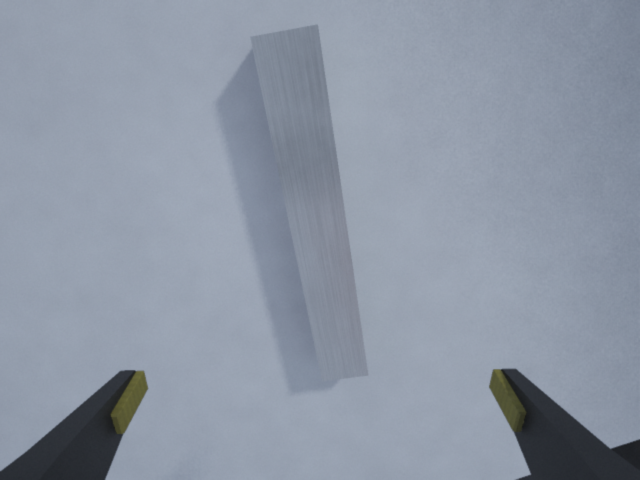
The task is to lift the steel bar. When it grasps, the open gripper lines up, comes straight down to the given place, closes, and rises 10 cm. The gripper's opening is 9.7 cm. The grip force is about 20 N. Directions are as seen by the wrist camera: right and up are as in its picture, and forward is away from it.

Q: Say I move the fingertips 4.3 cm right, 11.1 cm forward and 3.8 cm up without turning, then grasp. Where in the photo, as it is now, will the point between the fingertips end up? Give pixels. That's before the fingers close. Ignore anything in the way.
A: (394, 241)

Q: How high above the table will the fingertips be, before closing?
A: 1.2 cm

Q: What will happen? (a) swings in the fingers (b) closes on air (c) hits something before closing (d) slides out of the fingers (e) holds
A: c
